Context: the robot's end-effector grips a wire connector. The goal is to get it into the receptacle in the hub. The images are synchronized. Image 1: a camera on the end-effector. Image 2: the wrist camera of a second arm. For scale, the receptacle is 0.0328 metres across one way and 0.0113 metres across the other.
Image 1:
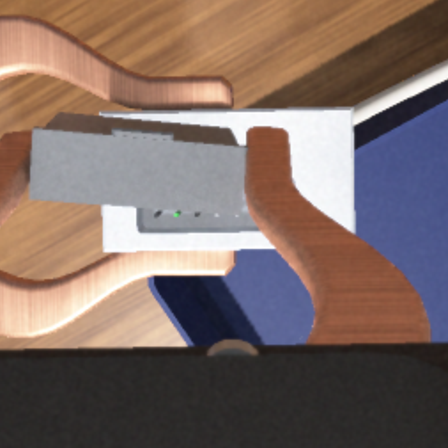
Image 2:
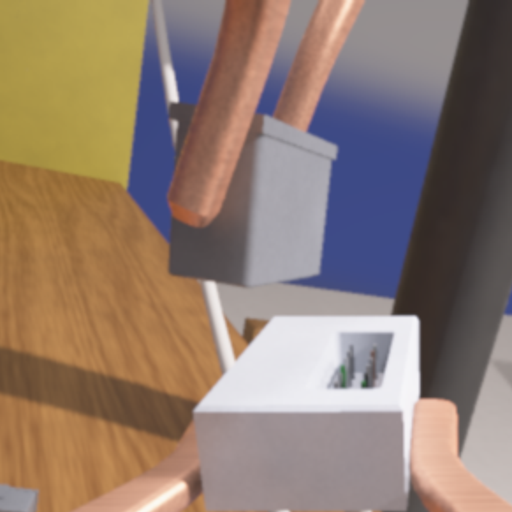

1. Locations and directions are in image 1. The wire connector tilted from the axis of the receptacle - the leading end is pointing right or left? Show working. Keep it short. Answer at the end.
Leading end at [143, 148]
20 mm back along its center line: [139, 173]
If it were straight, that would be at [123, 154]
The difference has a component of 15.1 px right
At about 6.27 px/mm, that's 15.1 / 6.27 = 2.4 mm
Its tail end leans asin(2.4 / 20) = 7° that way, so its leading end points left
Final answer: Left

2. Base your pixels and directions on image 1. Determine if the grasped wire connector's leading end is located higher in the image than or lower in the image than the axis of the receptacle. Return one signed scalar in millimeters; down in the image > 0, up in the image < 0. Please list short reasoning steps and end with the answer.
Leading end at [143, 148], receptacle at [215, 205]
Gap along the axis ≈ 15.8 mm
Pushed straight in, it lands at [155, 145]
Its miss has a component of 60.0 px up in the image
Scale that way ≈ 4.89 px/mm
Offset = 60.0 / 4.89 = 12.3 mm
Final answer: -12.3

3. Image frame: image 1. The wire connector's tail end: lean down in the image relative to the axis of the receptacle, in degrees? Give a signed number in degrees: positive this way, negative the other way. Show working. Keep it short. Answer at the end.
Leading end at [143, 148]
20 mm back along its center line: [139, 173]
If it were straight, that would be at [123, 154]
The difference has a component of 18.9 px down in the image
At about 6.28 px/mm, that's 18.9 / 6.28 = 3.0 mm
Its tail end leans asin(3.0 / 20) = 9° that way, so its leading end points up in the image
Final answer: 9

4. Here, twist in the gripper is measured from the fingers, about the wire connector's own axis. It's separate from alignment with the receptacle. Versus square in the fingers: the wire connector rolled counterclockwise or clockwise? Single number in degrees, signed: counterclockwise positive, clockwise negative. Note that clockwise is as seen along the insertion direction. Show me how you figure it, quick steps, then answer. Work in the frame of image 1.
Across its leading end, its midline runs from [53, 141] to [230, 156]
Square in the fingers, that would run from [53, 152] to [230, 145]
So it's rolled about 7° clockwise
Final answer: -7

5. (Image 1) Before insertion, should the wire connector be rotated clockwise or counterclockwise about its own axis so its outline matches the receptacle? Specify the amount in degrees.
7° counterclockwise

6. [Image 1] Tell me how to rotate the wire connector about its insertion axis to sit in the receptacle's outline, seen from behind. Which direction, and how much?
Counterclockwise, 7 degrees

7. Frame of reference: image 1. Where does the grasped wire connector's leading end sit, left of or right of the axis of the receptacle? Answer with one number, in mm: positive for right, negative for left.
-12.4

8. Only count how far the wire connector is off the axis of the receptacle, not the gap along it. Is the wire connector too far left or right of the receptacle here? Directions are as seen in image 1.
left
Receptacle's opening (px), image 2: [354, 356]
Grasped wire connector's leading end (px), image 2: [252, 274]
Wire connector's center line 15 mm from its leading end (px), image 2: [262, 165]
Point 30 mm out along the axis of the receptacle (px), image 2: [345, 164]
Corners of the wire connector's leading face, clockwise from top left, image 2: [164, 274], [255, 264], [320, 275], [249, 288]
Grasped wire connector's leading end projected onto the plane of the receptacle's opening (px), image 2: [262, 380]
